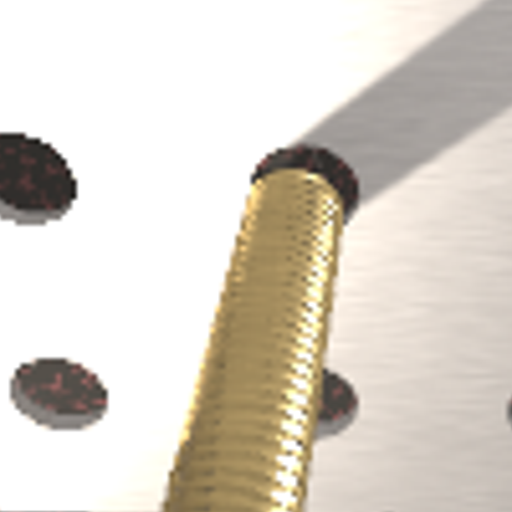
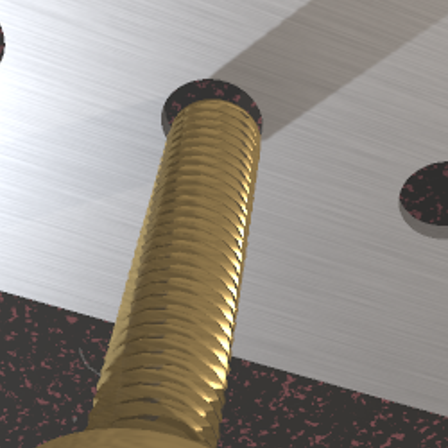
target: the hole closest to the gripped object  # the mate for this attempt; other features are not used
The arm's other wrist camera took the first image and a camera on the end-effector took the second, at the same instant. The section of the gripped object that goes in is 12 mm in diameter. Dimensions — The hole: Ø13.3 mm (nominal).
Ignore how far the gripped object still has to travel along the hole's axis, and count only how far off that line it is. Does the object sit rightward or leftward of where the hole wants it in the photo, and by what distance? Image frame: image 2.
Rightward, 1 mm
